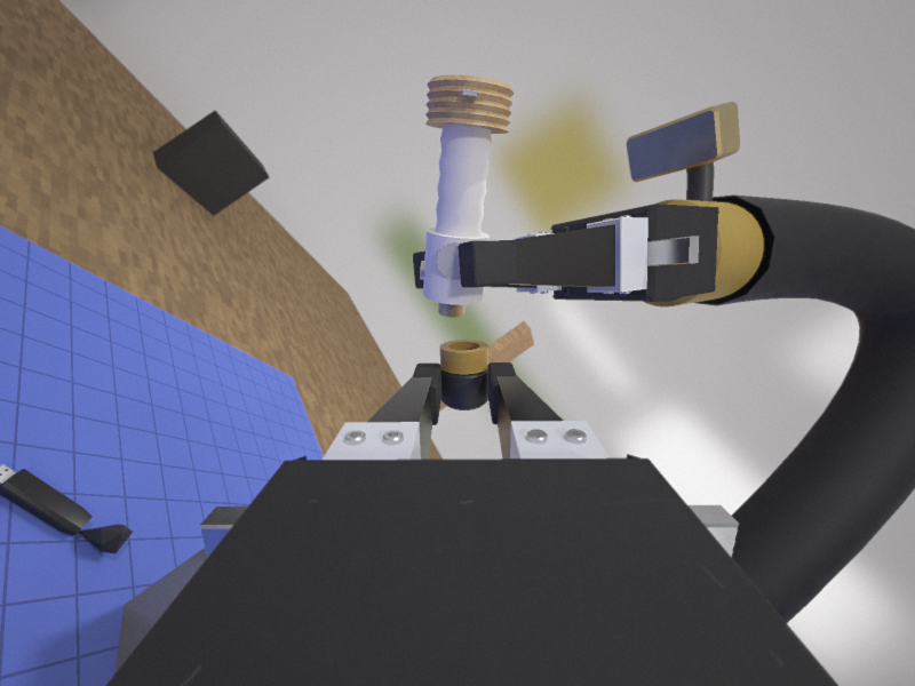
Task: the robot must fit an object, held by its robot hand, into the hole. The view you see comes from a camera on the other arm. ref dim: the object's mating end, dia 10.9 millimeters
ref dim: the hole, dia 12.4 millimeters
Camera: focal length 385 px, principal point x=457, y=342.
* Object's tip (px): x=451, y=312
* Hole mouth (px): x=464, y=345
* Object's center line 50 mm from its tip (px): x=462, y=178
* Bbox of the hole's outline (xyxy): [448, 341, 479, 350]
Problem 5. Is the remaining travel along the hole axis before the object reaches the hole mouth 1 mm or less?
No
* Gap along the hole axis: 12.1 mm
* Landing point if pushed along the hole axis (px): x=451, y=341
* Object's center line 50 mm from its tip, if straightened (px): x=448, y=179
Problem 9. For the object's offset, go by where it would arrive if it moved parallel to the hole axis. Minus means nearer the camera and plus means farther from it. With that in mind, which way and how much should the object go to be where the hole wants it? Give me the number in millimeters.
-6.5 mm
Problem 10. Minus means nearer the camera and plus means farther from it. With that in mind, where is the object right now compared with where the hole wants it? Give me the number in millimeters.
+6.5 mm
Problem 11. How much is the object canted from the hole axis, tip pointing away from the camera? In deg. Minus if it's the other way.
9.3
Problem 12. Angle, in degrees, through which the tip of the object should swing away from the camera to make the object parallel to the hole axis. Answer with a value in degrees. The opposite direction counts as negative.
-9.3
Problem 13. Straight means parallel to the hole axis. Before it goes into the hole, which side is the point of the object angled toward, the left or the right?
It's angled toward the left.
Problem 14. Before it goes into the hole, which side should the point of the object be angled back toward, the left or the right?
It should be angled back toward the right.
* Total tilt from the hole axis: 11.0°
